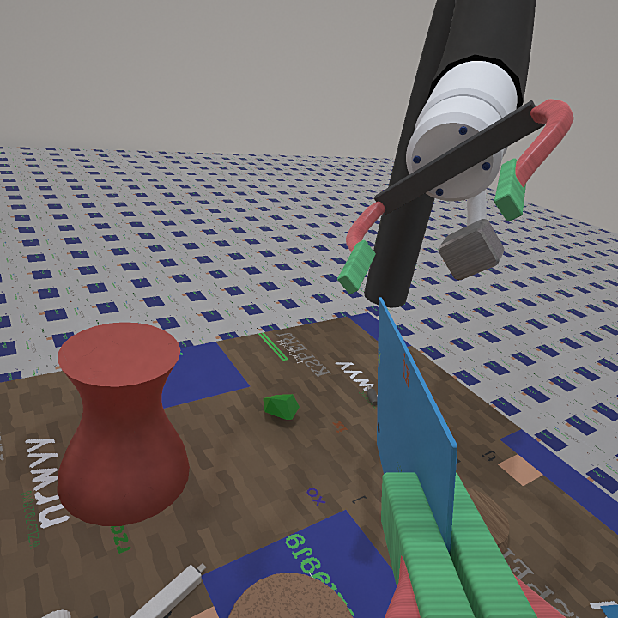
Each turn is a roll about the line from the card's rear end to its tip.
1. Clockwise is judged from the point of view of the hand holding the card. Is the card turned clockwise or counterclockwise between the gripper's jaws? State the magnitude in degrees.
1° counterclockwise

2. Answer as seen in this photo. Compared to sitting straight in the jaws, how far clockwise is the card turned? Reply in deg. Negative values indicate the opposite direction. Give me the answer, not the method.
-1

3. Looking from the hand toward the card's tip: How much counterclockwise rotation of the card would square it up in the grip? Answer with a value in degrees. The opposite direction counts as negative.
-1
